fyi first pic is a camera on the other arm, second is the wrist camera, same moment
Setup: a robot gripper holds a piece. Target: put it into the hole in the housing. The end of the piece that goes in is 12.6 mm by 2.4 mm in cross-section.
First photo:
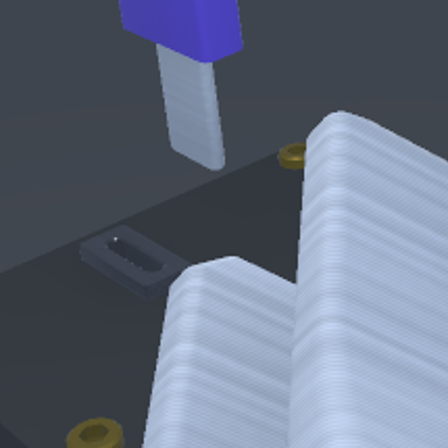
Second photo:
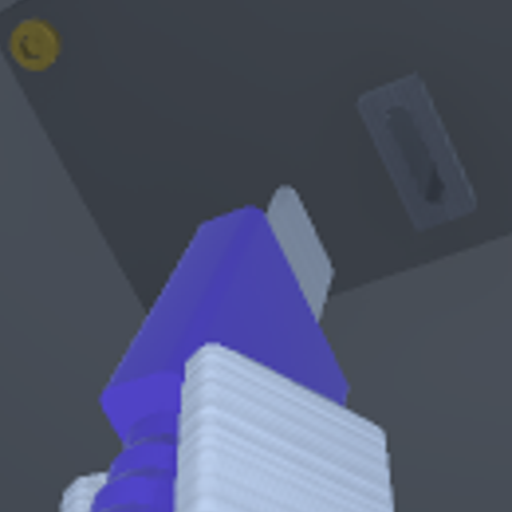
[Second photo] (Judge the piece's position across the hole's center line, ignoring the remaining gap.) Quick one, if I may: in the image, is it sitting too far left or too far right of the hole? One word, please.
left
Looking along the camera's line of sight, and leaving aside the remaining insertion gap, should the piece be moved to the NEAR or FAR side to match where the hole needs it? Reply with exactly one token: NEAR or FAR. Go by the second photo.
NEAR
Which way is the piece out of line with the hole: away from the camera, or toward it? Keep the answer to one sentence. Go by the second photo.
It is out of line away from the camera.
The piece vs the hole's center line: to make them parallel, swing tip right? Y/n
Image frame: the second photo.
Yes
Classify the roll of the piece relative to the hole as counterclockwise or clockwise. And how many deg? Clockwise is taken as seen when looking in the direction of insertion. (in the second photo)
Clockwise, 1°
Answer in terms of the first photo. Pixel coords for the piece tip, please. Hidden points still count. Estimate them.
(198, 156)
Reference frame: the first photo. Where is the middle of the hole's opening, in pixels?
(134, 254)
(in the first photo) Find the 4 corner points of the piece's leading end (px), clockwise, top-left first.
(170, 147), (182, 142), (226, 165), (214, 171)
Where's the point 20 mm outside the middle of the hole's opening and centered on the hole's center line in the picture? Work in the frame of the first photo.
(120, 129)
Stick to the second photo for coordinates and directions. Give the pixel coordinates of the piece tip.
(305, 232)
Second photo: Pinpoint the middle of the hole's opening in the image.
(416, 157)
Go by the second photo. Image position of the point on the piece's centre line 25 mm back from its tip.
(265, 337)
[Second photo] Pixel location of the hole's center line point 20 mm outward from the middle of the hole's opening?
(395, 229)
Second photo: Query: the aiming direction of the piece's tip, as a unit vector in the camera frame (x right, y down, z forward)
[0.20, -0.34, 0.92]
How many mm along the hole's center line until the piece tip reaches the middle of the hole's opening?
10.9 mm
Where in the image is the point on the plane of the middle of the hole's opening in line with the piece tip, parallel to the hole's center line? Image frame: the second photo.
(322, 194)
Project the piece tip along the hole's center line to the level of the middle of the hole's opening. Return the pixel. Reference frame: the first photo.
(204, 221)
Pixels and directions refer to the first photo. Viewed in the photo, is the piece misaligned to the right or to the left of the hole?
Right
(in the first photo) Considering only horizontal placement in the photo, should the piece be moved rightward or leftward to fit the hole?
It should be moved leftward.
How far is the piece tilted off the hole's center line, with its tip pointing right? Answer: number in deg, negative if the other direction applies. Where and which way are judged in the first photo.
2
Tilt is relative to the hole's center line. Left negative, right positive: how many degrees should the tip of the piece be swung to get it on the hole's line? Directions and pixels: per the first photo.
-2°
